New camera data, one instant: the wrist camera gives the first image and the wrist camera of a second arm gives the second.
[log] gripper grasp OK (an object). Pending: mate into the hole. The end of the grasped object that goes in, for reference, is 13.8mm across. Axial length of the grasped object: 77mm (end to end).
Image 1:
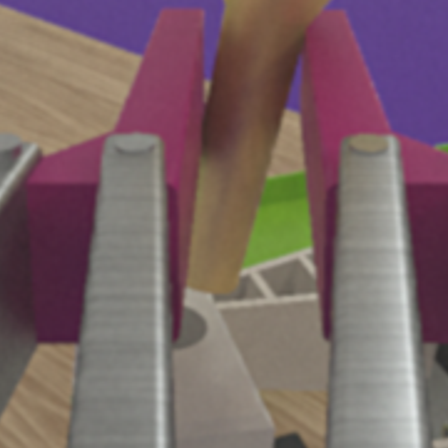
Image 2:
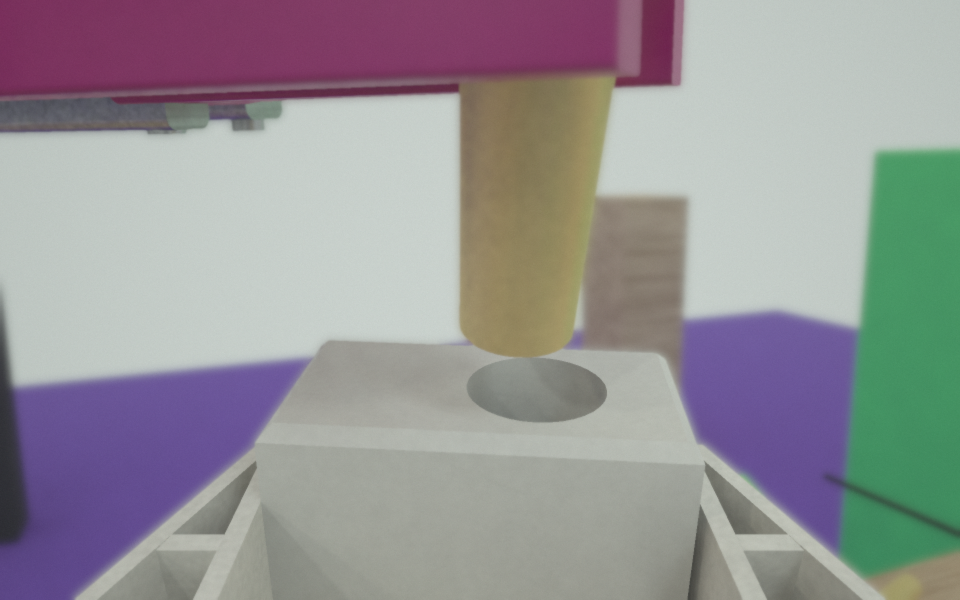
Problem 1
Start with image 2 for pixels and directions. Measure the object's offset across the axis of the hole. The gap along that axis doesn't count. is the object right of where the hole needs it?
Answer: no
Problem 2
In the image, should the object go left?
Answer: No
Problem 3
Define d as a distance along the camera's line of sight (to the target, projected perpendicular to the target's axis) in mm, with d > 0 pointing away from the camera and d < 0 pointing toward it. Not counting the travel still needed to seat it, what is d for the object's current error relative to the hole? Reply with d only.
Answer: -6
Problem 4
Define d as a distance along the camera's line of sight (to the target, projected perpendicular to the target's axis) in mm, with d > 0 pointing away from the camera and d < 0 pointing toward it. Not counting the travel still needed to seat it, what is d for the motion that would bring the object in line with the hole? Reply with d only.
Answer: 6
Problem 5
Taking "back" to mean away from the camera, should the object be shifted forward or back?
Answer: back
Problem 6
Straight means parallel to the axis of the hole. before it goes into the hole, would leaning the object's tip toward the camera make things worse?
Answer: no
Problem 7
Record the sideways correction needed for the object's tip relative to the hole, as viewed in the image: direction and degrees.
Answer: Right, 3°
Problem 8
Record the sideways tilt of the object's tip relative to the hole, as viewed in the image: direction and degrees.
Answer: Left, 3°
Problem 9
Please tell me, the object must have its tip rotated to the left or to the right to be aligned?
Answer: To the right.
